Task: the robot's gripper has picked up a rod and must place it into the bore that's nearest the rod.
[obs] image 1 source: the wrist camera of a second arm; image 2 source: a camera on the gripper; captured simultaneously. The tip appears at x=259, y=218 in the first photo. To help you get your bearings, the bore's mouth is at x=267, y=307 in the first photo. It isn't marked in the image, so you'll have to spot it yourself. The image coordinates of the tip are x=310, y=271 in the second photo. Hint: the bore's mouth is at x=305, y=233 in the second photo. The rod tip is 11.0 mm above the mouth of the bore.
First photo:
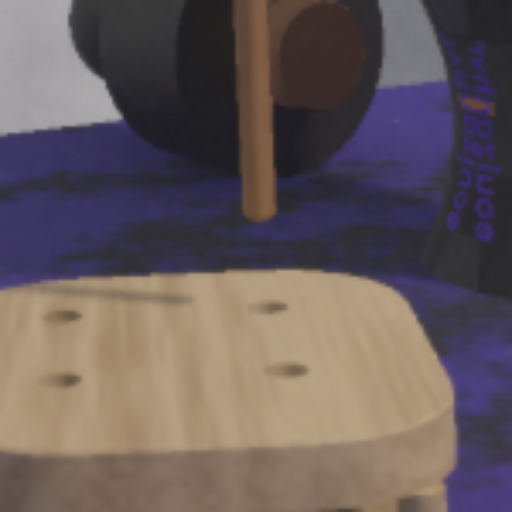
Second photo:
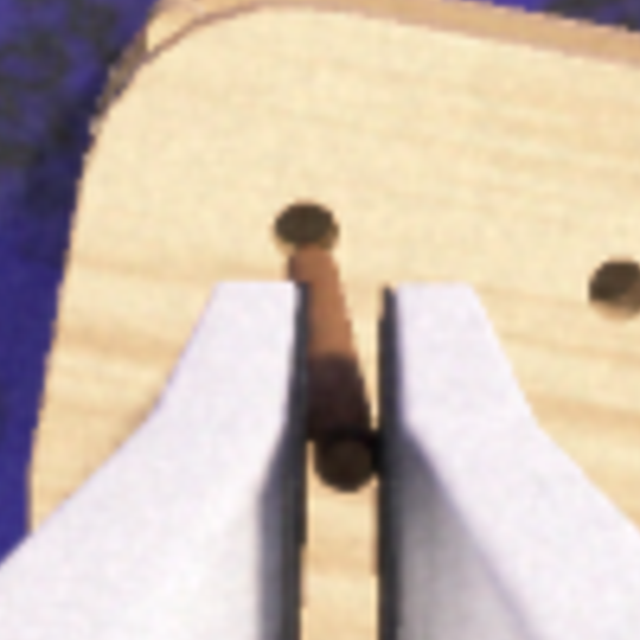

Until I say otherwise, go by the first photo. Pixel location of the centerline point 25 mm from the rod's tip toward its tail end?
x=250, y=16
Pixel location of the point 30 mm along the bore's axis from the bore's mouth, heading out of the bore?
x=254, y=65
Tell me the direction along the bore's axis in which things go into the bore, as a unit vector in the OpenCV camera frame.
[0.05, 1.00, 0.01]
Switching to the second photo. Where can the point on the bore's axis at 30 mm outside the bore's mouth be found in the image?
x=324, y=334
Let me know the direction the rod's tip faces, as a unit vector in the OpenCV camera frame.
[-0.07, -0.23, 0.97]
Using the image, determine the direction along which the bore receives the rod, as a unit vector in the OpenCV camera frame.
[-0.07, -0.23, 0.97]
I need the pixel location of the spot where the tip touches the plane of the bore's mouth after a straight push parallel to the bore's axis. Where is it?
x=304, y=237
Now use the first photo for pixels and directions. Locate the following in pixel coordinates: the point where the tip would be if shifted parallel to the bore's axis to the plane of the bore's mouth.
x=264, y=307
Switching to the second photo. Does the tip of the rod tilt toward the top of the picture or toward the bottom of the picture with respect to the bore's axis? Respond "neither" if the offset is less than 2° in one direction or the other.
neither
